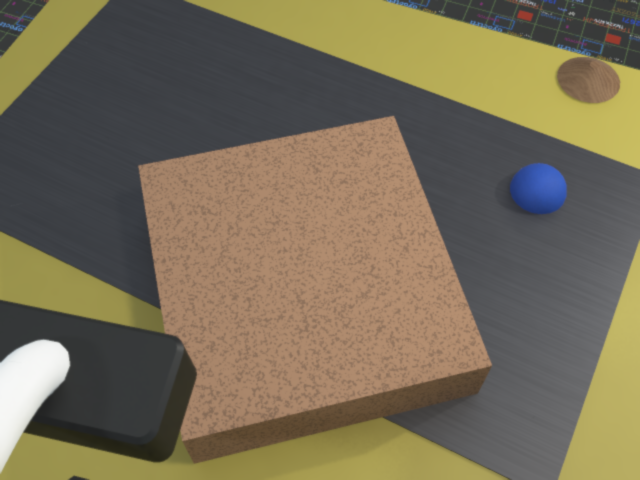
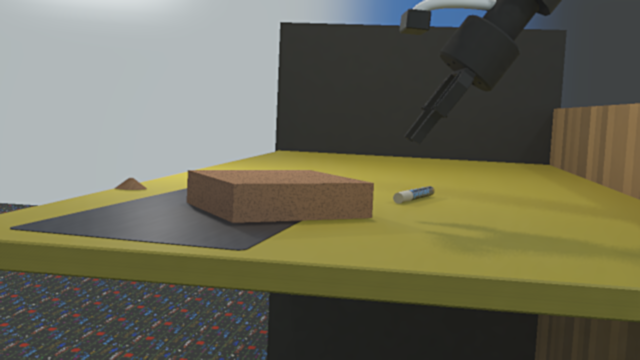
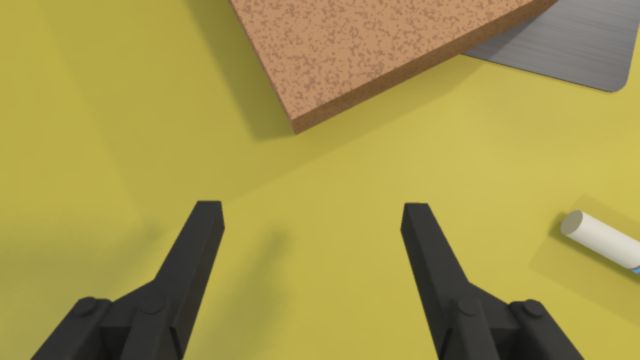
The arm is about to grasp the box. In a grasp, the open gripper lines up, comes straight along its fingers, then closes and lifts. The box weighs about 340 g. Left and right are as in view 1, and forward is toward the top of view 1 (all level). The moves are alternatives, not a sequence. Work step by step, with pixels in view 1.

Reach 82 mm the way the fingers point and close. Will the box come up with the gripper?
Open fingertips: (153, 435) and (261, 461)
Their height above the table: 31 mm
Way in: clear.
The fingers overlap it by 12 mm from their tips.
They meet a corner or a slope.
That's too steep for friction to hold.
Answer: No.

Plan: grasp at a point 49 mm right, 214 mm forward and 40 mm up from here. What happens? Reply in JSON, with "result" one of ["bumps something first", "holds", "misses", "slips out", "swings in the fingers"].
Open fingertips: (224, 64) and (333, 83)
Their height above the table: 138 mm
Way in: clear.
Between the pads: nothing. They close 158 mm to the side of it.
Answer: {"result": "misses"}
